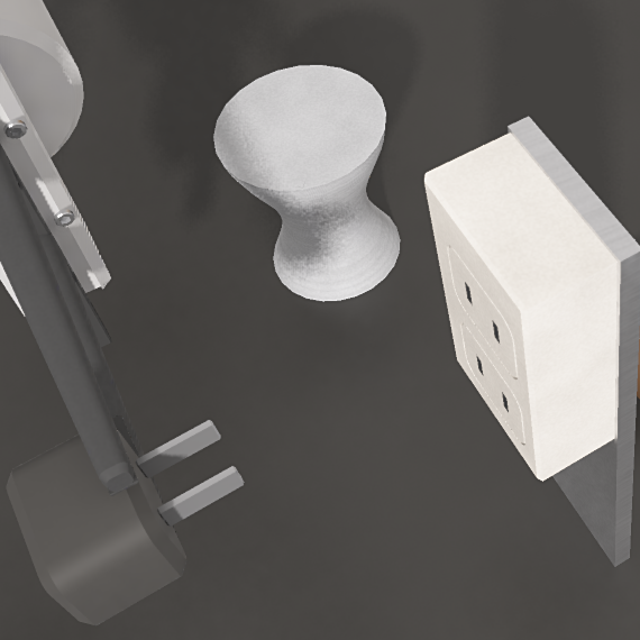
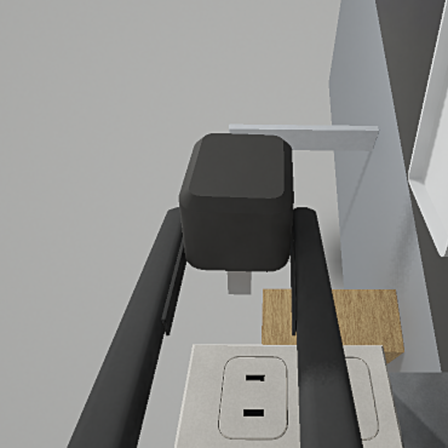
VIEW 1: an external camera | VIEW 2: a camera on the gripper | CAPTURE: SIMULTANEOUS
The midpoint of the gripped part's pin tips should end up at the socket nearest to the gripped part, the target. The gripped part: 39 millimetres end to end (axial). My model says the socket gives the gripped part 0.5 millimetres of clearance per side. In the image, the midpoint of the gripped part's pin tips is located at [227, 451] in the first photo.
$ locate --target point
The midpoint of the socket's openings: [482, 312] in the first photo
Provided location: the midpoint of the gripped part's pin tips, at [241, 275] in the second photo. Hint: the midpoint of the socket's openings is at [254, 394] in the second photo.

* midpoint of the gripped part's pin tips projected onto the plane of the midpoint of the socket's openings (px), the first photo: [486, 314]
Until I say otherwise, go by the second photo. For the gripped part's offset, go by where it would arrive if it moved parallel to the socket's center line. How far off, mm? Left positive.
2.2 mm
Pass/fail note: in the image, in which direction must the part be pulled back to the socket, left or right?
Right
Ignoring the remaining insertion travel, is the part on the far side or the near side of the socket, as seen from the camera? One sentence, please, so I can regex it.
It is on the far side.
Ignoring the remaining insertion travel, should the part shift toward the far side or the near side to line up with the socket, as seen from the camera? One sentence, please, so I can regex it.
It should shift toward the near side.
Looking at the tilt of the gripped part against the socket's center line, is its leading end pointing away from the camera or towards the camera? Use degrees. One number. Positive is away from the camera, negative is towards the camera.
0
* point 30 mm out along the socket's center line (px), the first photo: [364, 374]
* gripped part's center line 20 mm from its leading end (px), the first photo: [136, 501]
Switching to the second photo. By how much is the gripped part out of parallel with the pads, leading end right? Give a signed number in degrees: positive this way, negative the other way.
-3
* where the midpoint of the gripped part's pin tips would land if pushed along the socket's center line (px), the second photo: [248, 388]
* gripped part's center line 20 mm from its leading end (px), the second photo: [240, 223]
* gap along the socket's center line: 62.4 mm
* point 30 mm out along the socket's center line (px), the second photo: [252, 347]
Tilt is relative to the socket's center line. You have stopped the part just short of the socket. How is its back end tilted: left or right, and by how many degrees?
Right, 2°
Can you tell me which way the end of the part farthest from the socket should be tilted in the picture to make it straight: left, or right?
Left
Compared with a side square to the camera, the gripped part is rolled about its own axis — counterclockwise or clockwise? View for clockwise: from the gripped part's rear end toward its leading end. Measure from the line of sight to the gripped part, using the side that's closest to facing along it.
clockwise
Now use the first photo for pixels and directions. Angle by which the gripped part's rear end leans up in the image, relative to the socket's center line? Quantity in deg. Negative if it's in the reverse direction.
-1
